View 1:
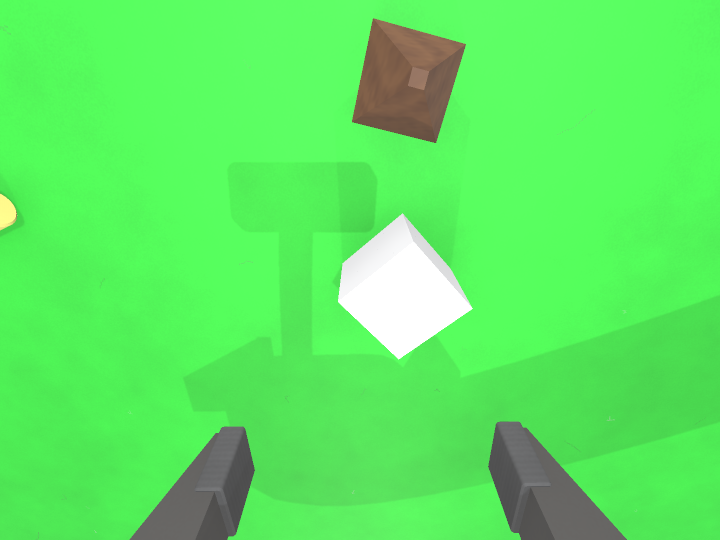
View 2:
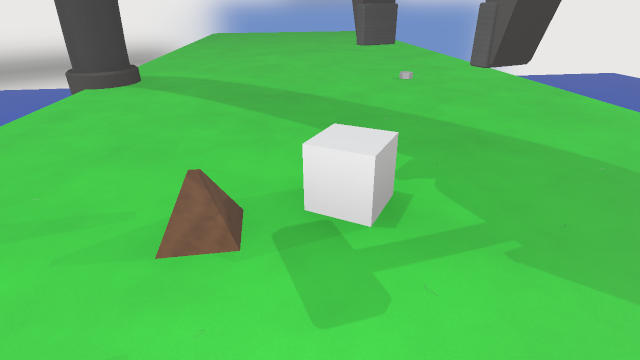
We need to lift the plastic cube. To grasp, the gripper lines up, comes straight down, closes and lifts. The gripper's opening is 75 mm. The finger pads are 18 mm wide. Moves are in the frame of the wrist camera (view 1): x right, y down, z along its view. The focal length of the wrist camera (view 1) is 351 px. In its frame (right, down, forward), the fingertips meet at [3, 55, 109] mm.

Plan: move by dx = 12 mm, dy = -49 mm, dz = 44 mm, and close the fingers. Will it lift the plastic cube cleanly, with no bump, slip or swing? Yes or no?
Yes
